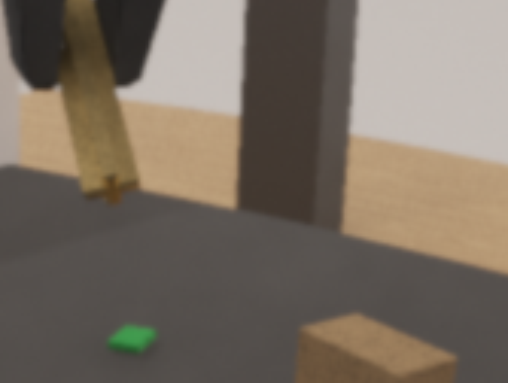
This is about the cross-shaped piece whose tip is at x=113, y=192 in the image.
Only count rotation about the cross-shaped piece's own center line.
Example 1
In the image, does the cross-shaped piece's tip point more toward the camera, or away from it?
Toward

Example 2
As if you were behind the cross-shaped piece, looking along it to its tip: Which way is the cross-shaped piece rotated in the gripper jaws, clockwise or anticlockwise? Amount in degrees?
Clockwise, 17°
